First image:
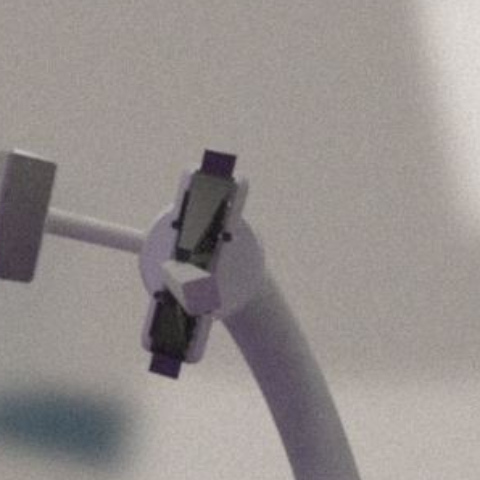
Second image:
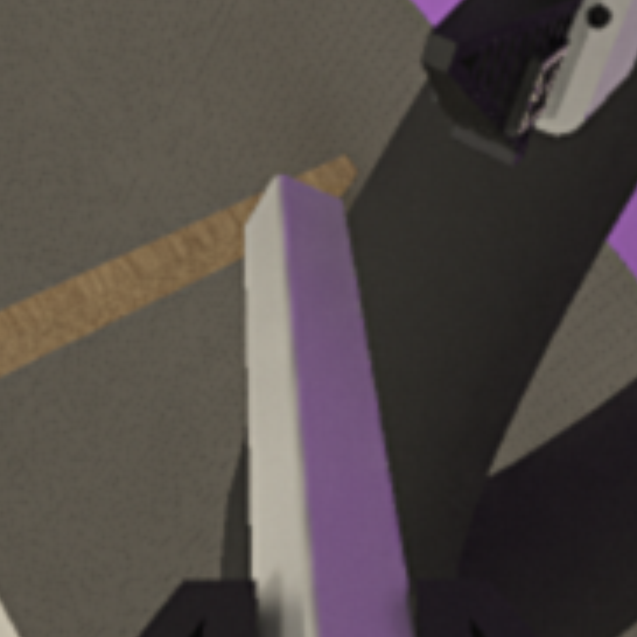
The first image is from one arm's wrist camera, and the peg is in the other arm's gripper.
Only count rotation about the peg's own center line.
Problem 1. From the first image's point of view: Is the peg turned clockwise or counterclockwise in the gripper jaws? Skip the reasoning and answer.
Counterclockwise
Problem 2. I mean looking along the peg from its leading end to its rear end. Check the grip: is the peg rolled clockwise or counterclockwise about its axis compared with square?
Counterclockwise
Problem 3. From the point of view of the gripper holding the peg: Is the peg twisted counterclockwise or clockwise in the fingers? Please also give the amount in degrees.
28 deg clockwise
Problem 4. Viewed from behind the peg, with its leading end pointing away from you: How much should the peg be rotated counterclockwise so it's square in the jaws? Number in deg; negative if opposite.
28
